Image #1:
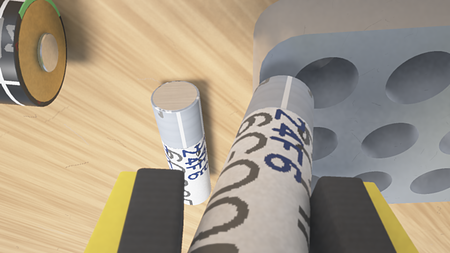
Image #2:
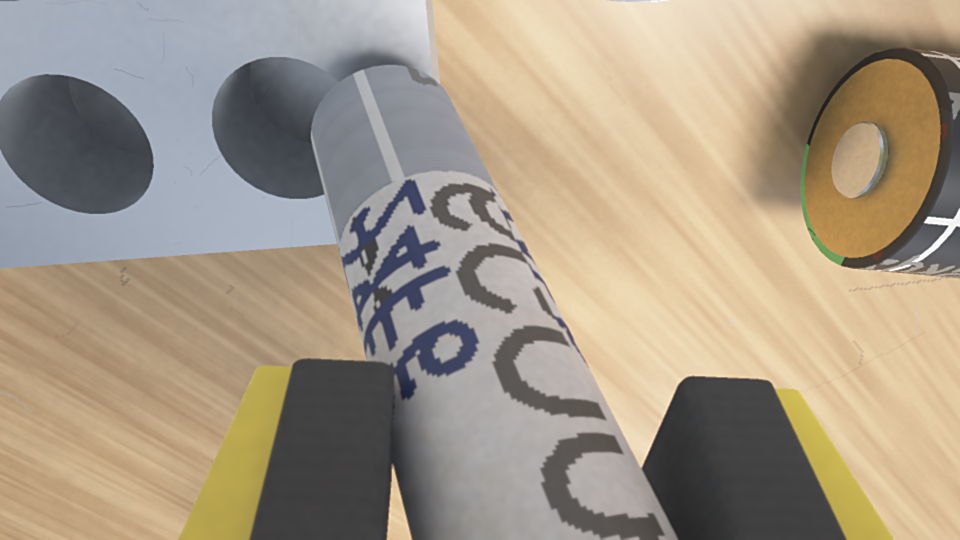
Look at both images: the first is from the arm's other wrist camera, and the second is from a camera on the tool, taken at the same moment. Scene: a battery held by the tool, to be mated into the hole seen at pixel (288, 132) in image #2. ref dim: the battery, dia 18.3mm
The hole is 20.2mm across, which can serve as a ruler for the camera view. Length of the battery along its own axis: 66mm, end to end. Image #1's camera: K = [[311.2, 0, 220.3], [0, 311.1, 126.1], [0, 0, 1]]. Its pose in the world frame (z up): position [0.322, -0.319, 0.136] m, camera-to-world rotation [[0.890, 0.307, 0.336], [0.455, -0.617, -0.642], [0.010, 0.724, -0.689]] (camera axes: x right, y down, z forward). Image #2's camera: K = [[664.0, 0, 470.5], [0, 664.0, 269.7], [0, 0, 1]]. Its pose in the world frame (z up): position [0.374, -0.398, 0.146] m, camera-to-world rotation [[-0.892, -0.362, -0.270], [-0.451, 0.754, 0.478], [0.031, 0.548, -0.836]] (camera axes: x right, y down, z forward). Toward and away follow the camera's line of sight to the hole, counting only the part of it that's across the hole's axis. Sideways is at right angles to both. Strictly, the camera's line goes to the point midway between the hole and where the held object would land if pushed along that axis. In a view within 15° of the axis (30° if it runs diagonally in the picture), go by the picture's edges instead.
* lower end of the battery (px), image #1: (282, 103)
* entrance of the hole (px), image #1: (324, 84)
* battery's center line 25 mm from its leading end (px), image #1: (271, 150)
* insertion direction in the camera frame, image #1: [-0.01, -0.72, 0.69]
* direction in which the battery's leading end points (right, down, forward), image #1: [0.26, -0.51, 0.82]
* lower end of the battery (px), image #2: (384, 129)
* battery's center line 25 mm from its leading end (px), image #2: (437, 269)
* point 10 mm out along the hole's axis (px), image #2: (272, 163)
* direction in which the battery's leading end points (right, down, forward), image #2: [-0.30, -0.71, 0.64]
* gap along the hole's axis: 0.57 cm
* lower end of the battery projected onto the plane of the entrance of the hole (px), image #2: (387, 113)
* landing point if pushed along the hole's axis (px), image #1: (279, 91)
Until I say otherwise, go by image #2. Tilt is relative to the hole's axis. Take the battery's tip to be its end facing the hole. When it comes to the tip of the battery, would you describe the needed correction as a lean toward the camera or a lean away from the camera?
Away
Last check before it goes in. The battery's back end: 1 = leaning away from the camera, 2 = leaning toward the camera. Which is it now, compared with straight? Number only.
1
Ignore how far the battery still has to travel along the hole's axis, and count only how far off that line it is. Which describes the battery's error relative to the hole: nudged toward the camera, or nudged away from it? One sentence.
It's nudged toward the camera.
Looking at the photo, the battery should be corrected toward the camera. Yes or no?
No
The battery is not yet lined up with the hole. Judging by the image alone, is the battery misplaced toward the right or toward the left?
Toward the right
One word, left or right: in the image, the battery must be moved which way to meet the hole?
left
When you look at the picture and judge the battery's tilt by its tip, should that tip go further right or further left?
The tip should go further right.
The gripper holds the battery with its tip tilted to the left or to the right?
The tip is tilted to the left.
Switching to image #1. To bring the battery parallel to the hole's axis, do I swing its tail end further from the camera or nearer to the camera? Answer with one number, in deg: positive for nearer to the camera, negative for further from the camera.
-20
